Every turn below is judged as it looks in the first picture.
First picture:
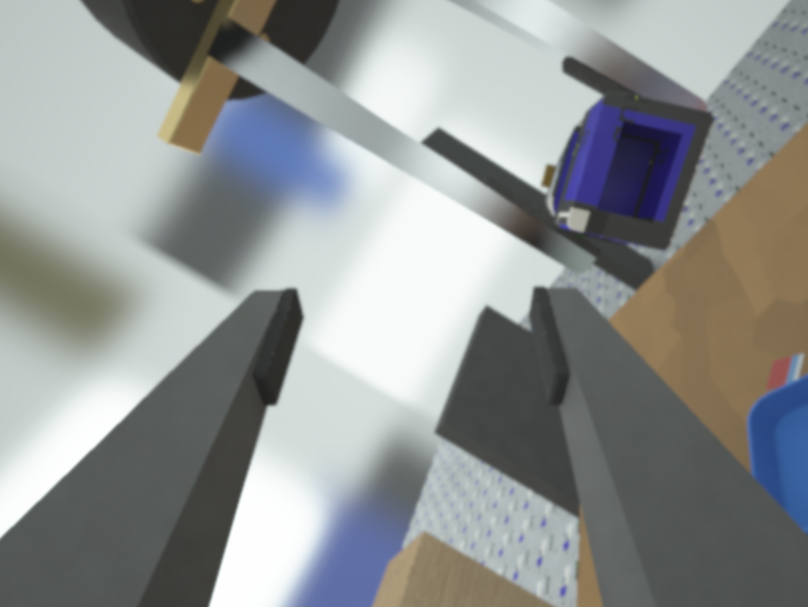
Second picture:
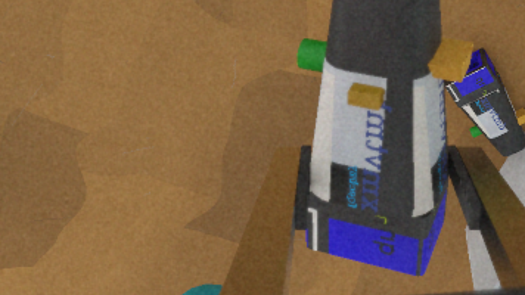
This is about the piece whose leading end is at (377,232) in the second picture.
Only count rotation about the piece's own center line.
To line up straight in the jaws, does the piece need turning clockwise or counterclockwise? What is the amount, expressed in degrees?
Clockwise, 20°
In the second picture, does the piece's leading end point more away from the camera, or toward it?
Away
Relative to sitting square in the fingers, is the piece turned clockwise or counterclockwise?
Counterclockwise
